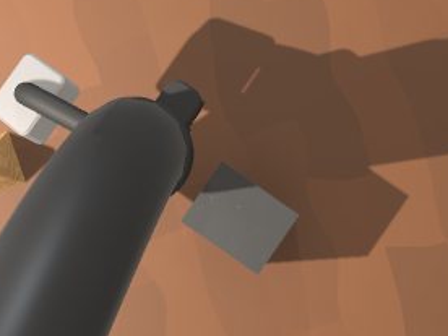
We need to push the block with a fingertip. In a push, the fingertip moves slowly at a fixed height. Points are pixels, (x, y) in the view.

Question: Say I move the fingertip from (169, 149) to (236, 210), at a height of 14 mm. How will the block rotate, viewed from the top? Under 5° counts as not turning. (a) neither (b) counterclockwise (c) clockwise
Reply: a
